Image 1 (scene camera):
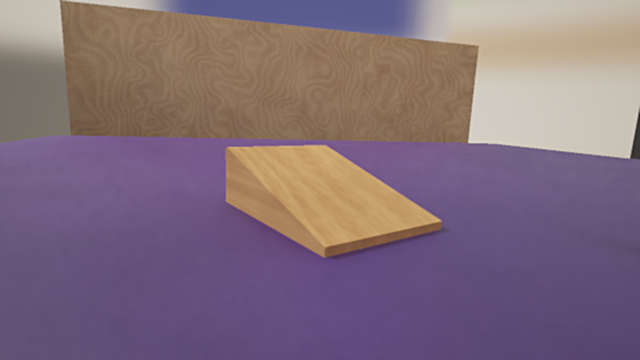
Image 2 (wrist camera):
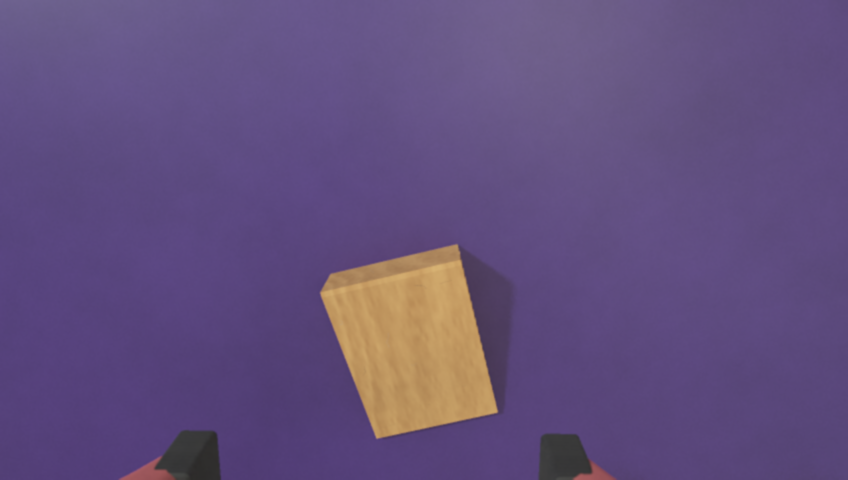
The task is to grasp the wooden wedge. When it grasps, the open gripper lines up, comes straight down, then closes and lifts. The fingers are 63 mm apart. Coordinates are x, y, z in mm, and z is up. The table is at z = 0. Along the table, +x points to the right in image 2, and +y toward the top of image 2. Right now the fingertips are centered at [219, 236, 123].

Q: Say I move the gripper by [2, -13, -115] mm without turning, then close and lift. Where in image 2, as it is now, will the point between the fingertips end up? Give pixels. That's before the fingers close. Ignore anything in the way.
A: [409, 323]

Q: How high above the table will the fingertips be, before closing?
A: 8 mm

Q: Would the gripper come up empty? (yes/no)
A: no
